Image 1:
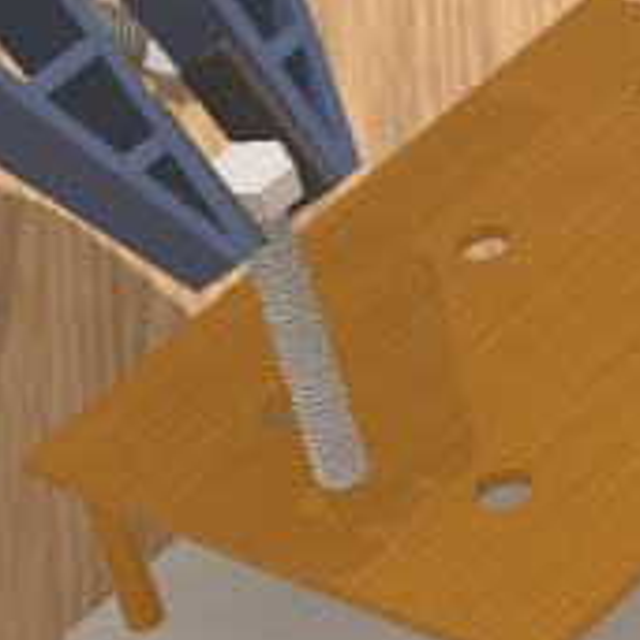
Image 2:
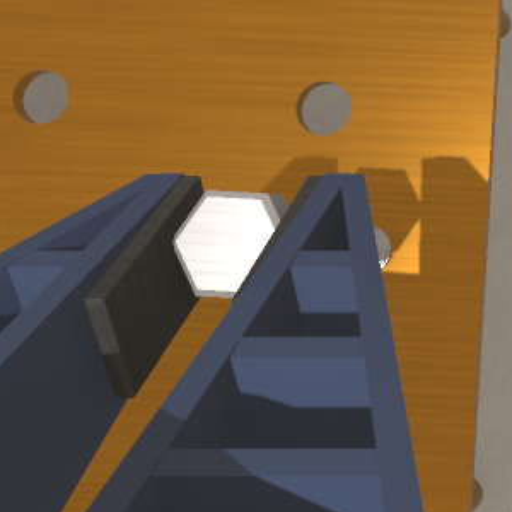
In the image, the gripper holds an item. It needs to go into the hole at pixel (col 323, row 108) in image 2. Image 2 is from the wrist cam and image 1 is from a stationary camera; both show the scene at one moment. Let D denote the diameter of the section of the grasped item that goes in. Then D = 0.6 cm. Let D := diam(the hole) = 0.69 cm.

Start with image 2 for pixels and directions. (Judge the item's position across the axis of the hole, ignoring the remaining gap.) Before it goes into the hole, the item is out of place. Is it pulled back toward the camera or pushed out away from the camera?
Pulled back

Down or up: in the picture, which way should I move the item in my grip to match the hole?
up

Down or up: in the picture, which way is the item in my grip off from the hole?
down
